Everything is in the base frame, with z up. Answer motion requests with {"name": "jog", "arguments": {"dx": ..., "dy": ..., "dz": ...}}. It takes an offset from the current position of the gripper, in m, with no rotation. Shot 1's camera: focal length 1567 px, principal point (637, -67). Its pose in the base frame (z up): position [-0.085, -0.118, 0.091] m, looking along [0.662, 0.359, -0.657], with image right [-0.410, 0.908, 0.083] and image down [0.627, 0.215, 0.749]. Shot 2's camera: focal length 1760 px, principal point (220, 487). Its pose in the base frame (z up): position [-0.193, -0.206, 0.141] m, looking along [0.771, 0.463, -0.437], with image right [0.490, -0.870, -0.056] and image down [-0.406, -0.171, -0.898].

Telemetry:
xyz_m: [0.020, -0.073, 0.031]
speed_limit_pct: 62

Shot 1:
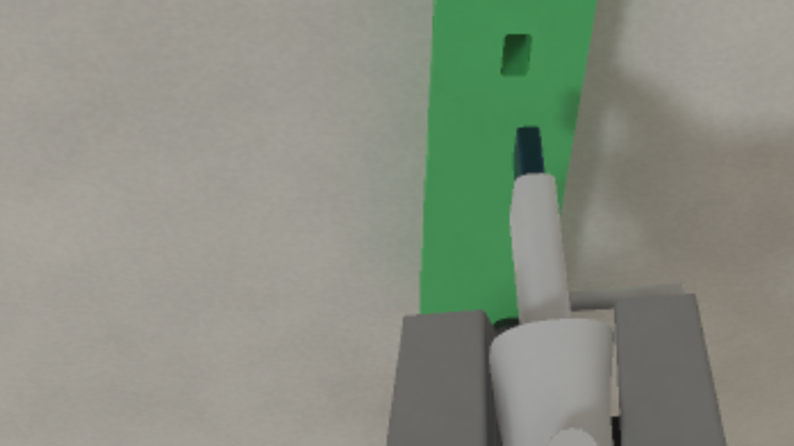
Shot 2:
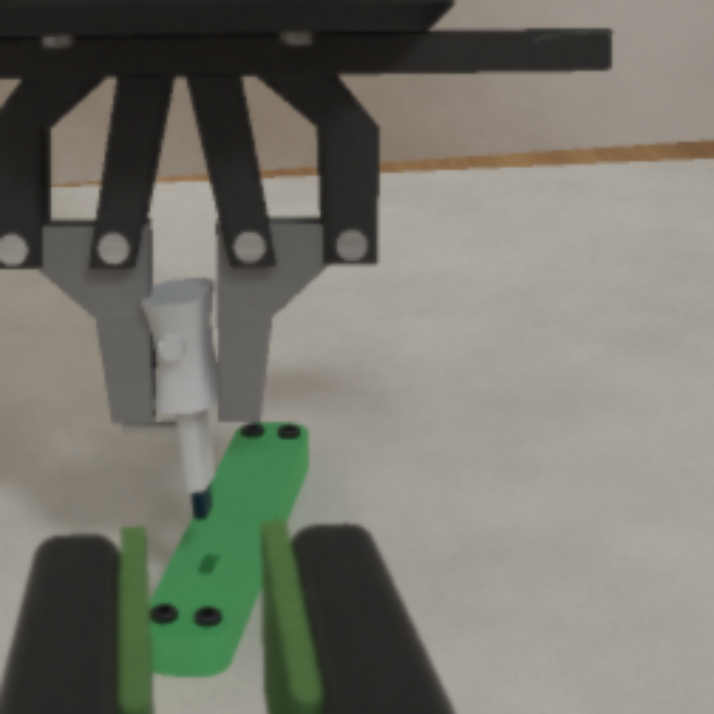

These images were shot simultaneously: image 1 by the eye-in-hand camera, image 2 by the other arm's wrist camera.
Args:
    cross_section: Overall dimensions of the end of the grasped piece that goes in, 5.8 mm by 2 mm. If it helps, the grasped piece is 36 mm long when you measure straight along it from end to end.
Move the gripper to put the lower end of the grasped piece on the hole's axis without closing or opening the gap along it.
{"name": "jog", "arguments": {"dx": -0.001, "dy": -0.001, "dz": 0.000}}
